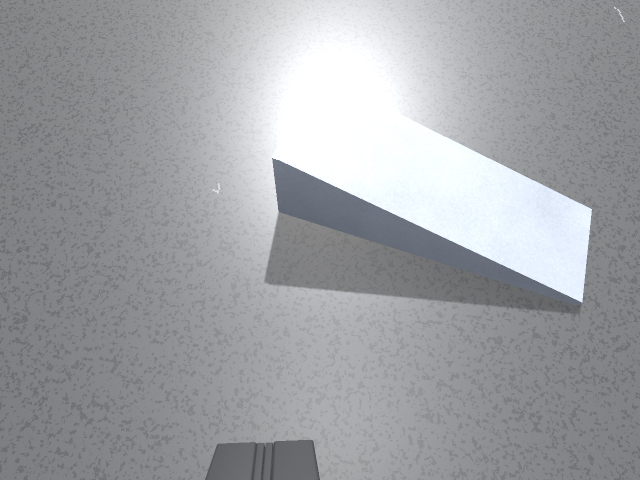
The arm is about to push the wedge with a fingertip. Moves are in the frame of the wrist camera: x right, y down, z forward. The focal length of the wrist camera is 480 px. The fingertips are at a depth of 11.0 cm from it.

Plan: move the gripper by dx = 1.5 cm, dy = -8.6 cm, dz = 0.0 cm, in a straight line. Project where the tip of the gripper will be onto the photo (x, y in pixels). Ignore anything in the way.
[332, 88]

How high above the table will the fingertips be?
5.2 cm

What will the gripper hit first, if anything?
Nothing

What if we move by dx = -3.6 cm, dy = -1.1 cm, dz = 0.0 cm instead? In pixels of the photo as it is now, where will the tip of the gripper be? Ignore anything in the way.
[110, 417]
